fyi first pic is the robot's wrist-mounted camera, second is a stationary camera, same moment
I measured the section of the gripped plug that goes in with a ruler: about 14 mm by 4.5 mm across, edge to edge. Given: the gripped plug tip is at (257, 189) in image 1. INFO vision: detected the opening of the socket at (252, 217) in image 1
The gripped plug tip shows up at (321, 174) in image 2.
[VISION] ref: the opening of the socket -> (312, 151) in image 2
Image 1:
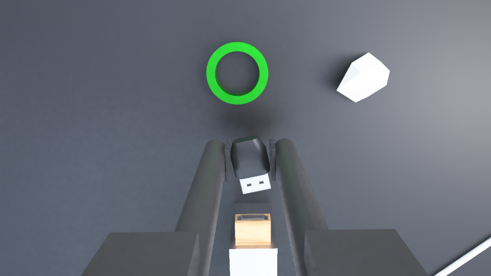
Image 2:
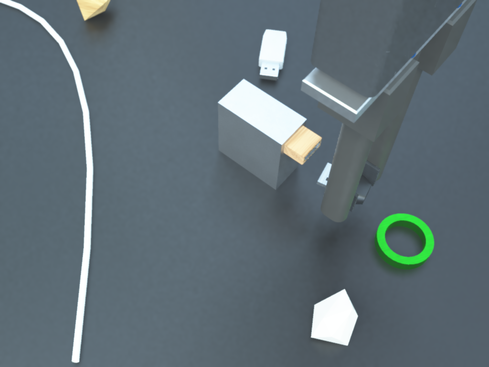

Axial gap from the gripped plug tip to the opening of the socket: 10 mm
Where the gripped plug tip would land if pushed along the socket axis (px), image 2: (307, 164)
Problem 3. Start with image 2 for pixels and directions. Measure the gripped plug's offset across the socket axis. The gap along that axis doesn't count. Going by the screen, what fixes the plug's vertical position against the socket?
Bring it higher
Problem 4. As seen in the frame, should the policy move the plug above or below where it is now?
Above
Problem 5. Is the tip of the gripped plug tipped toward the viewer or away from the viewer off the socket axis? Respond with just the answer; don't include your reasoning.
Toward
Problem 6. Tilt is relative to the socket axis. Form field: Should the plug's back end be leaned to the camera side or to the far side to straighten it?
The back end should be leaned 7° to the camera side.
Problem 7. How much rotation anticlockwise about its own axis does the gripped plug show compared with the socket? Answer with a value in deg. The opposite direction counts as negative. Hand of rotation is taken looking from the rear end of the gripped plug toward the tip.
0
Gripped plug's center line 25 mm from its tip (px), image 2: (363, 192)
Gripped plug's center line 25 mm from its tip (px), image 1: (246, 142)
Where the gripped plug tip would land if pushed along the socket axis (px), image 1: (257, 207)
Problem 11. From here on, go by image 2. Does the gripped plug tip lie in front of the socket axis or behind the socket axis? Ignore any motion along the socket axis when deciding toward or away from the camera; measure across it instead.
Behind
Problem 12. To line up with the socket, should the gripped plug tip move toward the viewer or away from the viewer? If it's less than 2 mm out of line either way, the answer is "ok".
Toward
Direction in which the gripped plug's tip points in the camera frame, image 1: [0.22, 0.94, 0.27]
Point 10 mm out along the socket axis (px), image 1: (252, 198)
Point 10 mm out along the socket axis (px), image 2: (327, 161)
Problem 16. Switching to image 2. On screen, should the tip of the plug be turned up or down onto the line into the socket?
up
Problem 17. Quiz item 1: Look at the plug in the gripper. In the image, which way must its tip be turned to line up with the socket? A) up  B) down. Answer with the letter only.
A
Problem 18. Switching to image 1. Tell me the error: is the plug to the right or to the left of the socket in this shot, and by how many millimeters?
To the right, 2 millimeters
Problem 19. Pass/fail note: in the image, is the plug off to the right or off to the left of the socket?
Off to the right
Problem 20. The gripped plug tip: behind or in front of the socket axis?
Behind
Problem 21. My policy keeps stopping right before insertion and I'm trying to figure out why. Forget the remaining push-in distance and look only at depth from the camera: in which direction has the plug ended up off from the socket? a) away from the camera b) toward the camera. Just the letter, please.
a
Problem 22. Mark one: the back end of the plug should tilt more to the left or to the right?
right
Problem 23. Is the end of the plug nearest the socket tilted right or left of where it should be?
right
